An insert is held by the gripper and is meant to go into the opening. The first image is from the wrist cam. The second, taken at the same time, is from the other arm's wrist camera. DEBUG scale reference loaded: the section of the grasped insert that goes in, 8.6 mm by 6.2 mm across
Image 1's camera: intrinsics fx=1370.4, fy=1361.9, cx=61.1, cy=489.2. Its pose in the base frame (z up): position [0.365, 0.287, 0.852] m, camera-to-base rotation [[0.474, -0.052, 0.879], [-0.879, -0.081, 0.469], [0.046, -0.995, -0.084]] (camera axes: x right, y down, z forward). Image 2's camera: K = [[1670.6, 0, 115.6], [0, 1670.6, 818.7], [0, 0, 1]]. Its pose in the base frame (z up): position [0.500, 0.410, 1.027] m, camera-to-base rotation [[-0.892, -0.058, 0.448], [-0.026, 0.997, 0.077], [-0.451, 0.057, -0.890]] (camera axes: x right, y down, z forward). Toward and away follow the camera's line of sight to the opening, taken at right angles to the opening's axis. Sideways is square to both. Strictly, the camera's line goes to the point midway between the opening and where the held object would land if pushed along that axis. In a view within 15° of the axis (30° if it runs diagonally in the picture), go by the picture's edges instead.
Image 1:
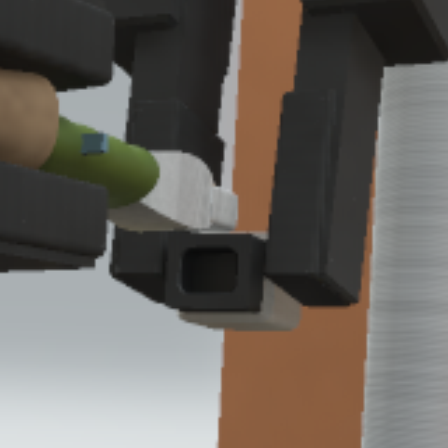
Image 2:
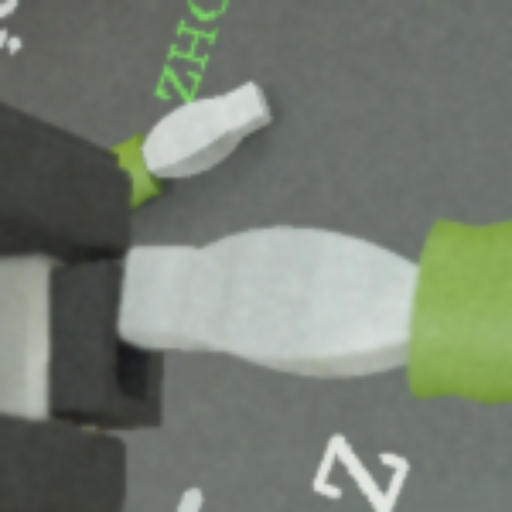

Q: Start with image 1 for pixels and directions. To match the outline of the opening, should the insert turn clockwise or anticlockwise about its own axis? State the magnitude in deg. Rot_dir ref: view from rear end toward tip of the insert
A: clockwise, 0.2°
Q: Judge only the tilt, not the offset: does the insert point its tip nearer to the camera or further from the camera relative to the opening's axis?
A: nearer
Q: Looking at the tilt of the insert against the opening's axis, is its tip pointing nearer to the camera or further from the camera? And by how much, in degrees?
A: nearer, 7.1°
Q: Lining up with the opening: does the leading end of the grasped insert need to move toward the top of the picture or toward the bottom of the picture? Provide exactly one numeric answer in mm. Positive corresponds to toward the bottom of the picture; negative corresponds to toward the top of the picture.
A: +8.9
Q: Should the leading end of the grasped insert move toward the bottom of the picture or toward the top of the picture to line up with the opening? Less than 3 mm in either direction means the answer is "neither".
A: down
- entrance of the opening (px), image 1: x=207, y=271
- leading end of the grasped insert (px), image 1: x=215, y=213
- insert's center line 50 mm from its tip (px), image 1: x=29, y=145
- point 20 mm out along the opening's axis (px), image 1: x=158, y=253
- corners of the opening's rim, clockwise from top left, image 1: x=181, y=249, x=237, y=248, x=234, y=293, x=178, y=293
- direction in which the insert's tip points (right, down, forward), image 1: [0.58, 0.02, 0.81]
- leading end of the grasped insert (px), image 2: x=139, y=297
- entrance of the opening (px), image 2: x=135, y=346
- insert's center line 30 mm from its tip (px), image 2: x=433, y=310
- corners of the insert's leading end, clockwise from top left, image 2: x=129, y=246, x=159, y=260, x=148, y=346, x=118, y=335
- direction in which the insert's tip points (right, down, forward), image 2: [-0.85, -0.19, 0.48]
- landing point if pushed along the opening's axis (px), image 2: x=93, y=302
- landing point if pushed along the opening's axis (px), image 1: x=226, y=219
